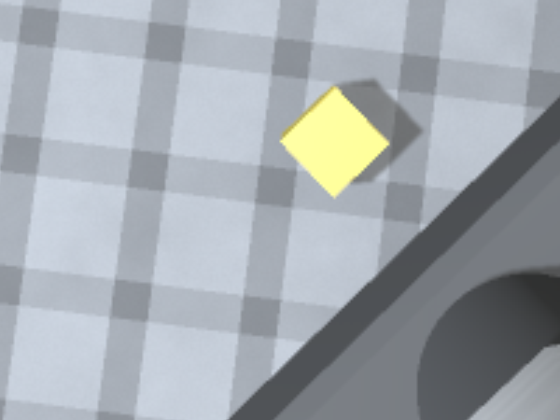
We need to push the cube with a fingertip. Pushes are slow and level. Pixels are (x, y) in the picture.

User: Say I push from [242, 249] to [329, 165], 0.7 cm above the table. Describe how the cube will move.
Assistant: It slides, and turns counterclockwise by about 15° (seen from above).
